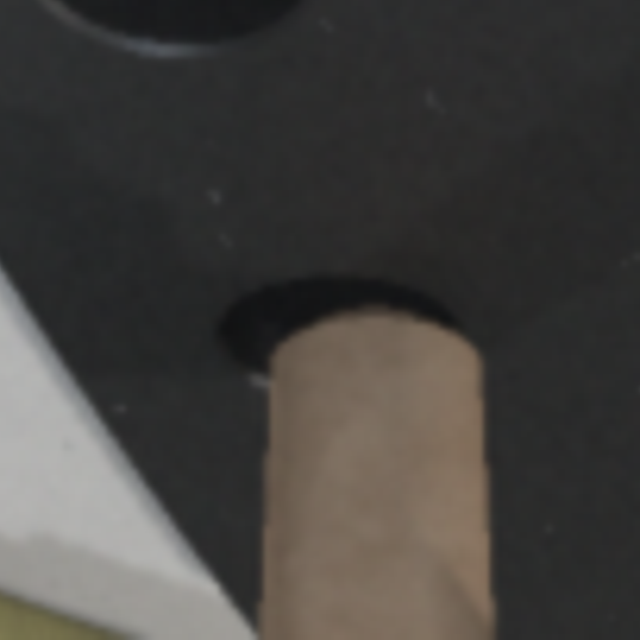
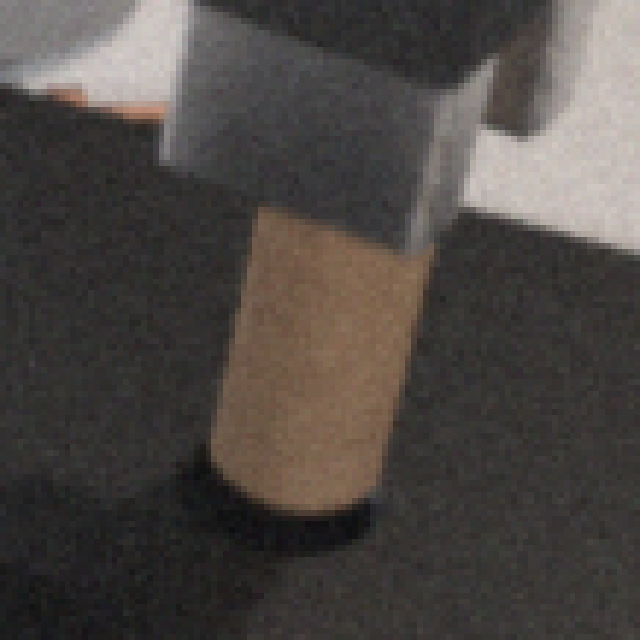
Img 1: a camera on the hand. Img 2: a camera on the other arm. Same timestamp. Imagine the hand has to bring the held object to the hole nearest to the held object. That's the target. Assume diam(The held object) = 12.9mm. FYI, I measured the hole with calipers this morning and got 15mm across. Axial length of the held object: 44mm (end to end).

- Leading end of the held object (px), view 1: (375, 344)
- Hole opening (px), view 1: (339, 342)
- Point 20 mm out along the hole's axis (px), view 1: (335, 619)
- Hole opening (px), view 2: (276, 494)
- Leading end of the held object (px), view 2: (290, 480)
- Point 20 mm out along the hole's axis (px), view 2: (325, 272)
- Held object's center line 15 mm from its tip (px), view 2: (327, 315)
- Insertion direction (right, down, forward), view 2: [-0.05, 0.76, 0.64]
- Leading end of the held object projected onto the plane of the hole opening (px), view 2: (289, 481)
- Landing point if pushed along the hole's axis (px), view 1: (375, 342)

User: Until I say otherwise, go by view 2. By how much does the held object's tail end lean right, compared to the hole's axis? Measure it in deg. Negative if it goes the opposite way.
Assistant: 0
